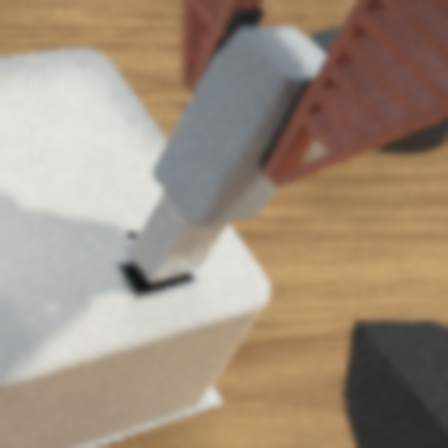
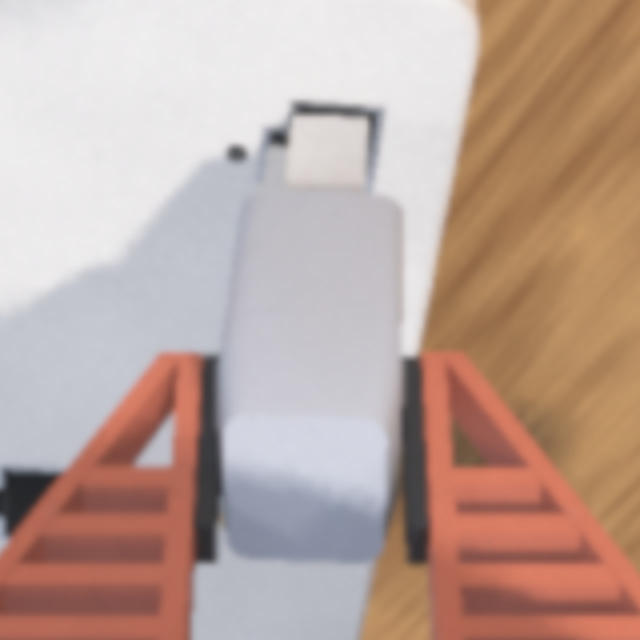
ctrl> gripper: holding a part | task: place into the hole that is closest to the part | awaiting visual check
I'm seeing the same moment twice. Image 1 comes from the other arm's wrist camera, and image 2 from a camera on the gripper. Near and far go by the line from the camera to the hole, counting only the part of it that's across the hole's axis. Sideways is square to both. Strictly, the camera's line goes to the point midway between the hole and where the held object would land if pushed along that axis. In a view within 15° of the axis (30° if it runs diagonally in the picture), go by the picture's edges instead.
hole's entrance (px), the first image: [156, 272]
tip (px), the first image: [163, 262]
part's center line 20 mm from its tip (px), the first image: [219, 170]
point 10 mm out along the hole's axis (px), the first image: [176, 233]
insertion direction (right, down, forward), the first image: [-0.26, 0.64, 0.73]
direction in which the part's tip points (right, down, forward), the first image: [-0.37, 0.71, 0.60]
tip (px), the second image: [329, 170]
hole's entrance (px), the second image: [330, 158]
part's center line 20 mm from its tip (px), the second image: [319, 304]
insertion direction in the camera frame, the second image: [0.00, -0.68, 0.73]
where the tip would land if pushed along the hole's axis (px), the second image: [329, 152]
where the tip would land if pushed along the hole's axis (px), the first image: [159, 271]

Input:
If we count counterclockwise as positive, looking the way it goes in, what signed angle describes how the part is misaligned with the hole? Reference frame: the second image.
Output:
5°

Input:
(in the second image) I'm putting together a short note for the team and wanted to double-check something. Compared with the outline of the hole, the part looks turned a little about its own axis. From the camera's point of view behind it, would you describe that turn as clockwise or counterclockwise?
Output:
Counterclockwise

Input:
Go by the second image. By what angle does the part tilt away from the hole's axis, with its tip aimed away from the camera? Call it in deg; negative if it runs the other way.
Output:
11

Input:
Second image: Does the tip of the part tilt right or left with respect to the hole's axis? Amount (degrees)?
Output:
2 degrees right

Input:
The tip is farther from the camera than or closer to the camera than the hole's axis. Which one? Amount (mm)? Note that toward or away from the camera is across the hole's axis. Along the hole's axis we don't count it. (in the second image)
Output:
0.7 mm closer
